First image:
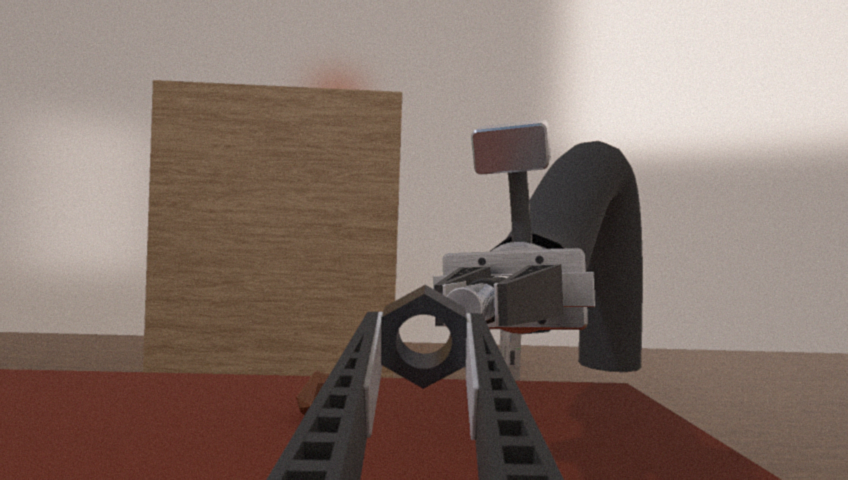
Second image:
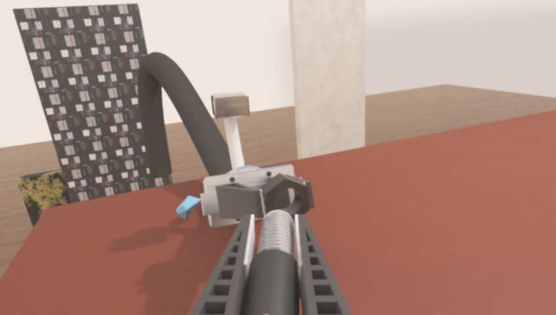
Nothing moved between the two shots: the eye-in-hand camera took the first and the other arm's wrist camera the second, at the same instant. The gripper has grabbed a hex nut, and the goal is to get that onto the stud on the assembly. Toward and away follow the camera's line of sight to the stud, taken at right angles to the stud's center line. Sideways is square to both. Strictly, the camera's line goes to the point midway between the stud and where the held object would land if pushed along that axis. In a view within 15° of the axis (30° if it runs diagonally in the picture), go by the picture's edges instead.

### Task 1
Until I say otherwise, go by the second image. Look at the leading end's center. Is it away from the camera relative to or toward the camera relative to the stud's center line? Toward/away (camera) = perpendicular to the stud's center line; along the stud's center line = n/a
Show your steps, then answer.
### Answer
The second image: leading end at (287, 202), stud at (278, 223)
The first image: leading end at (424, 328), stud at (462, 308)
Let g be the gap along the axis, d the offset away from the second image's camera, and s the offset to the right in the second image
s ≈ 4.5 mm
In the second image it looks 12.4 mm out along the axis: 0.52 g - 0.85 d + 0.02 s = 12.4
In the first image it looks 2.7 mm across the axis (down is positive): 0.97 d - 0.23 s = 2.7
Solving: g = 30.0 mm, d = 3.9 mm
Final answer: away

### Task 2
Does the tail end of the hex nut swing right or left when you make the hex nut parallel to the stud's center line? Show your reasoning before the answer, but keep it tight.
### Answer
Leading end at (287, 202)
10 mm back along its center line: (283, 197)
If it were straight, that would be at (288, 194)
The difference has a component of 4.9 px left
At about 1.65 px/mm, that's 4.9 / 1.65 = 3.0 mm
Its tail end leans asin(3.0 / 10) = 17° that way, so its leading end points right
Final answer: right

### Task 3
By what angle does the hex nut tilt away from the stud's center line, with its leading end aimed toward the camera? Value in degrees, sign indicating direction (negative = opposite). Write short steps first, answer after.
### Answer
Leading end at (287, 202)
10 mm back along its center line: (283, 197)
If it were straight, that would be at (288, 194)
The difference has a component of 2.8 px away from the camera
At about 1.48 px/mm, that's 2.8 / 1.48 = 1.9 mm
Its tail end leans asin(1.9 / 10) = 11° that way, so its leading end points toward the camera
Final answer: 11
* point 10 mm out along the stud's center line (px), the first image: (454, 310)
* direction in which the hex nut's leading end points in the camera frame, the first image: [0.01, -0.13, 0.99]
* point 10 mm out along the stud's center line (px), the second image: (279, 213)
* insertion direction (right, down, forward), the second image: [-0.04, 0.35, -0.93]
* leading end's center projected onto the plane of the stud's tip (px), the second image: (286, 230)
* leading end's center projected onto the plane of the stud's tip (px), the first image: (451, 319)
